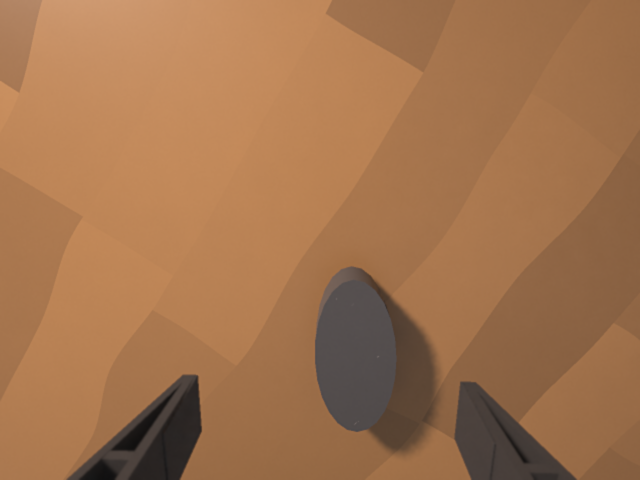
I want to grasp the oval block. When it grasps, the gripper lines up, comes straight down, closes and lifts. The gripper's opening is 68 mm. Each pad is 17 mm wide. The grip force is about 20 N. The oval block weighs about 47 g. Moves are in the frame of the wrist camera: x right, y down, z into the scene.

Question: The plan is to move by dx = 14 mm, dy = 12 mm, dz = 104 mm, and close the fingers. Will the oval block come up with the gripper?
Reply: Yes.
